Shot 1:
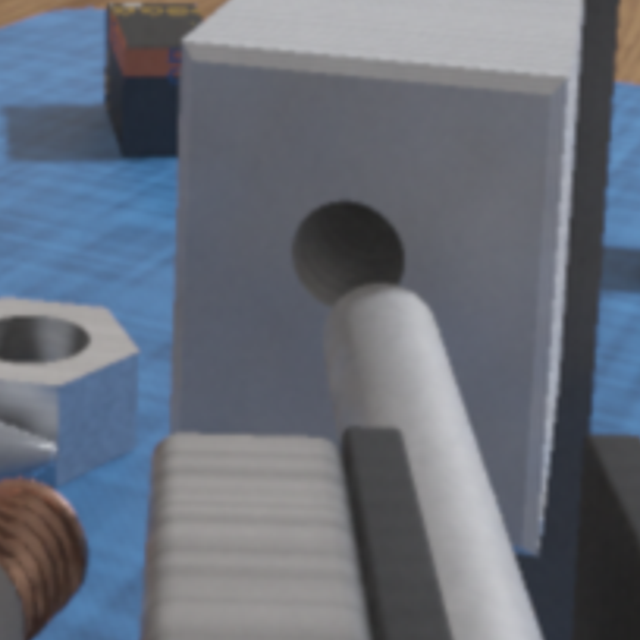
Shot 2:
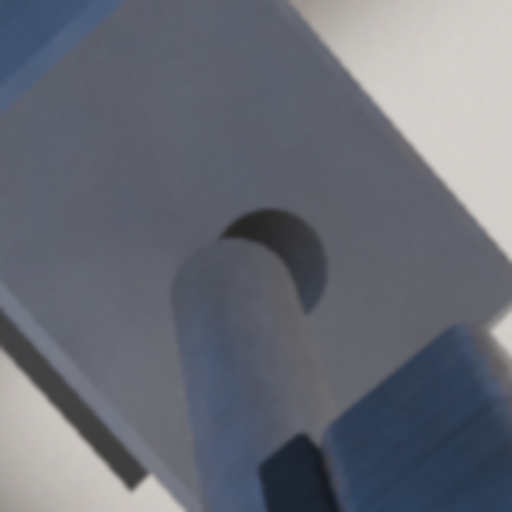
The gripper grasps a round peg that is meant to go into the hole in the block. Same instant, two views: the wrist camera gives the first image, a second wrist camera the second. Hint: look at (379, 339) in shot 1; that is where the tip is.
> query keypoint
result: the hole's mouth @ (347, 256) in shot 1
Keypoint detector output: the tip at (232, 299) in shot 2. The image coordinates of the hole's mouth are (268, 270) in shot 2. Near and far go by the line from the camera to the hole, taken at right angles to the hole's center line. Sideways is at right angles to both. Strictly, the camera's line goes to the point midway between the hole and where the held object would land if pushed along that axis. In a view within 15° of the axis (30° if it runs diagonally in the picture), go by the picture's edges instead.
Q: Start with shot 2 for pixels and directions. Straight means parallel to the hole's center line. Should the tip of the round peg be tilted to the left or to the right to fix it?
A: The tip should be tilted to the left.
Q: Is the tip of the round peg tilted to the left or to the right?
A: The tip is tilted to the right.
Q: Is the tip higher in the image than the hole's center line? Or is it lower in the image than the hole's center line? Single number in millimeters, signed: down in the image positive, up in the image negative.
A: 0.2
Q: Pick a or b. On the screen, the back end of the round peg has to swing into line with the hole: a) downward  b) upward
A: b
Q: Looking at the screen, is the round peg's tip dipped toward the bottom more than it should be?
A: No
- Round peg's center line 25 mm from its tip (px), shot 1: (435, 559)
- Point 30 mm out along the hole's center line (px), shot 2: (472, 405)
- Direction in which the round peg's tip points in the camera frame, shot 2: [0.02, -0.14, 0.99]
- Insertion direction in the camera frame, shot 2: [-0.17, 0.02, 0.99]
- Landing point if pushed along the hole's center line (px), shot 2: (202, 276)
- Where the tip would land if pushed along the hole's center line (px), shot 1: (394, 300)
